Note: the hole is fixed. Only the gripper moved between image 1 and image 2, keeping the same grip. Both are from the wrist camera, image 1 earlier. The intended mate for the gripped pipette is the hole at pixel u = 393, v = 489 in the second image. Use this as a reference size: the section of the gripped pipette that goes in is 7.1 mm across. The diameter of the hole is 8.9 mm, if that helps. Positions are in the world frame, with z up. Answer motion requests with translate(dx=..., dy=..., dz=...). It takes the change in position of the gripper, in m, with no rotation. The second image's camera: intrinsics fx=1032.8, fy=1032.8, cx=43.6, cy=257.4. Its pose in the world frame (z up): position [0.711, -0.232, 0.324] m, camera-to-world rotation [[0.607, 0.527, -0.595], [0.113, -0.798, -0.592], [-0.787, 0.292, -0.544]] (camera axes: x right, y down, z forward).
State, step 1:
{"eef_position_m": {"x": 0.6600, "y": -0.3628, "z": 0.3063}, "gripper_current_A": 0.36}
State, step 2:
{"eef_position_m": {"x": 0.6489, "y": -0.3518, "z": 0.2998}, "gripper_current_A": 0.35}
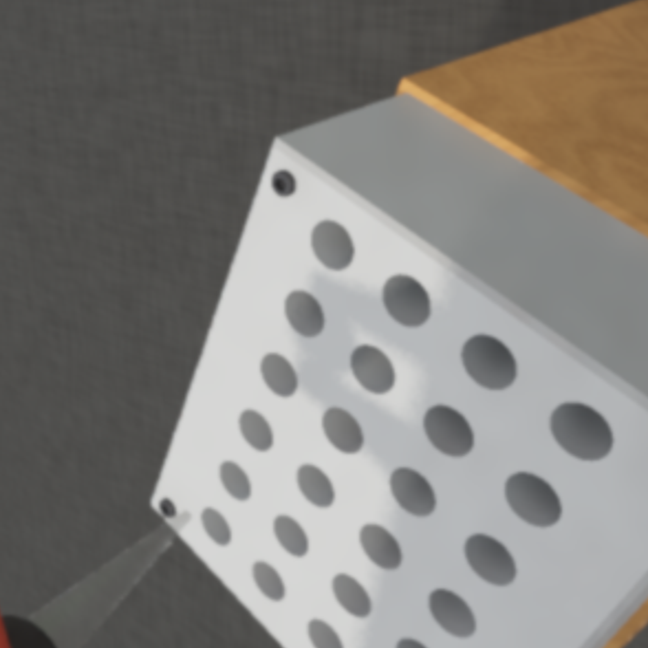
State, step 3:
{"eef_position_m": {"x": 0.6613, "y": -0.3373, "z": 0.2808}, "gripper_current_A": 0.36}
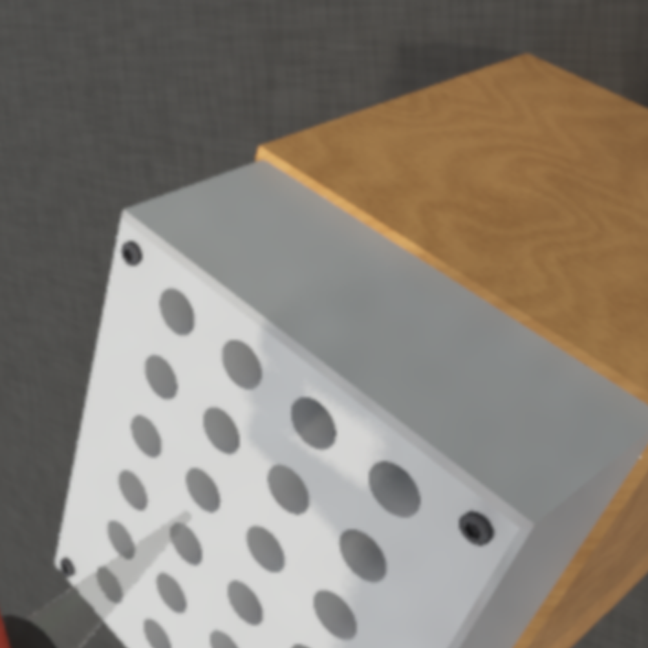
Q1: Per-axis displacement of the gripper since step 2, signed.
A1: {"x": 0.0124, "y": 0.0145, "z": -0.0190}

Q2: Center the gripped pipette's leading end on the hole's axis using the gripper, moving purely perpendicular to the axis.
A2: translate(dx=0.0118, dy=-0.0029, dz=0.0000)

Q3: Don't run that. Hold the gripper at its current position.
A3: translate(dx=0.0000, dy=0.0000, dz=0.0000)

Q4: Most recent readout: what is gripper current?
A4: 0.36 A
